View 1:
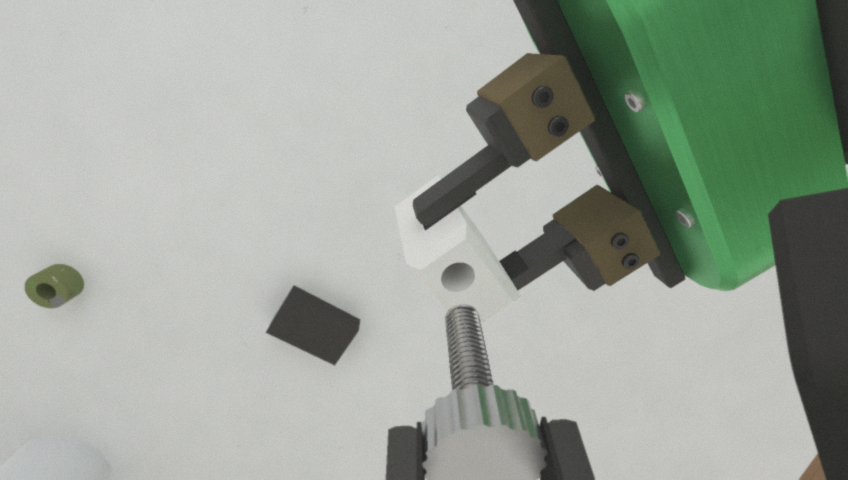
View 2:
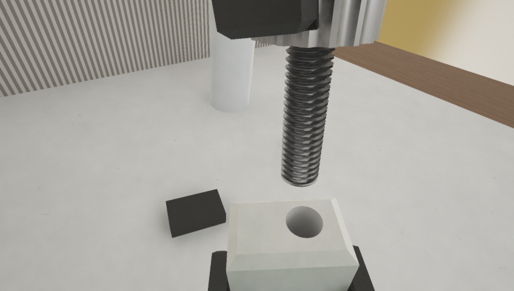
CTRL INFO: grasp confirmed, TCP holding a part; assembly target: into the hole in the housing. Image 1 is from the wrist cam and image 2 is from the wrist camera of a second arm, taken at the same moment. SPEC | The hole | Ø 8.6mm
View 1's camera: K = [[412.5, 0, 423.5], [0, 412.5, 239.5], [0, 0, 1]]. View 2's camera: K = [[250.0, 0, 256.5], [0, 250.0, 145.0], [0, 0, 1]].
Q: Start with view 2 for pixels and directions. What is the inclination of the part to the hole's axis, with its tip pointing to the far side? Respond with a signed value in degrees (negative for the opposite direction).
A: -8
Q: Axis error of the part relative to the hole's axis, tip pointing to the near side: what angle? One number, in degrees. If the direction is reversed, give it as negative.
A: +8
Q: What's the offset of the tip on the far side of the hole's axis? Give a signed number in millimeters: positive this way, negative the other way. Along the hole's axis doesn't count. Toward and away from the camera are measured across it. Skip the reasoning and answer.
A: +2.5
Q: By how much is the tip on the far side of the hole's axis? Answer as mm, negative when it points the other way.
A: +2.5
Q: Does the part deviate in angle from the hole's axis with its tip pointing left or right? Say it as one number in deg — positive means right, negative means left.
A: +1
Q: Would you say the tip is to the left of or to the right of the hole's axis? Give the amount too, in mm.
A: left, 2.5 mm
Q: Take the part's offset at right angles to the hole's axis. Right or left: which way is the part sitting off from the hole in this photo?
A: left
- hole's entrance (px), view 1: (458, 277)
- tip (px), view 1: (462, 317)
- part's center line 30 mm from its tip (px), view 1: (480, 438)
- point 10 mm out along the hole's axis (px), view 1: (467, 300)
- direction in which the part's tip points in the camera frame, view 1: [-0.02, -0.49, 0.87]
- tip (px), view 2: (299, 175)
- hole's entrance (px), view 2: (304, 221)
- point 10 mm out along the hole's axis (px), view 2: (308, 192)
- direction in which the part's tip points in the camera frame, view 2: [0.02, 0.85, 0.52]
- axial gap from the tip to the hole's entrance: 12.0 mm
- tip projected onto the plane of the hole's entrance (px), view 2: (295, 210)
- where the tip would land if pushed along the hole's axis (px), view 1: (451, 288)
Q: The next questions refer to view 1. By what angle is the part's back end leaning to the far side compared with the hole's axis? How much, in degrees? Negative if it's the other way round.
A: +1
